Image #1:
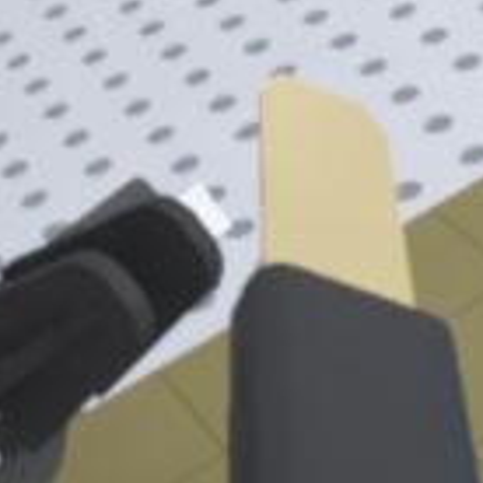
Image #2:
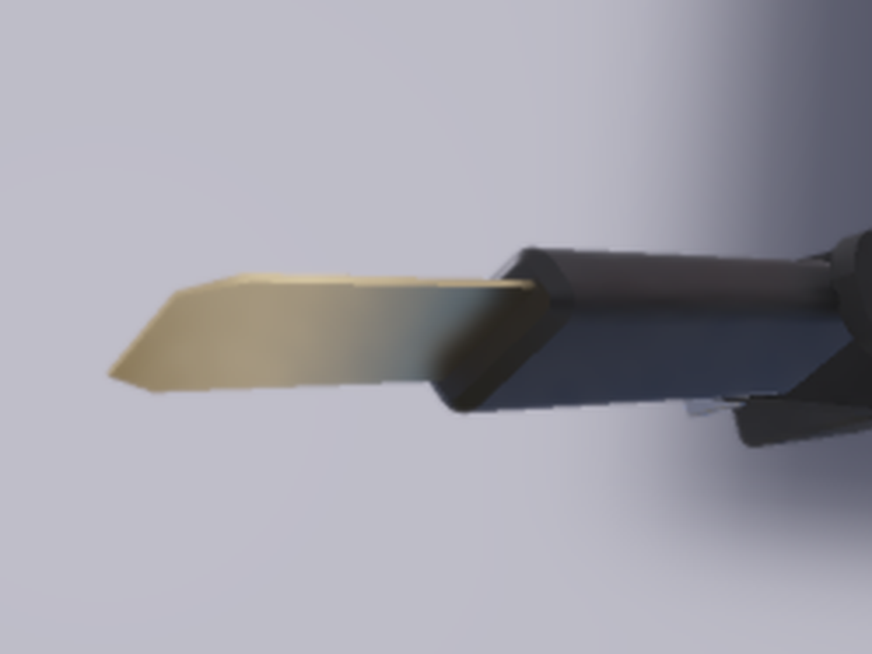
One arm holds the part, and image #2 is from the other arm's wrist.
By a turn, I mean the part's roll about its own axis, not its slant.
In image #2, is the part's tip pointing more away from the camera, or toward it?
Toward
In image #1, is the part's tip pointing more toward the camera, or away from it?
Away
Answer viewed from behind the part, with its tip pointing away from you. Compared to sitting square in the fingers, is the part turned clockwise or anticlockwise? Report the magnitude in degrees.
24° clockwise
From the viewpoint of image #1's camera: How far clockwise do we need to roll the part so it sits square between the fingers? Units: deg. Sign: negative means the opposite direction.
-24
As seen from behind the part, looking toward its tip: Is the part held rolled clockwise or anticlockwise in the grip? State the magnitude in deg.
24° clockwise
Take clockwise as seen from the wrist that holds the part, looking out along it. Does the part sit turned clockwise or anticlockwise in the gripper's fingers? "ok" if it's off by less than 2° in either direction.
Clockwise
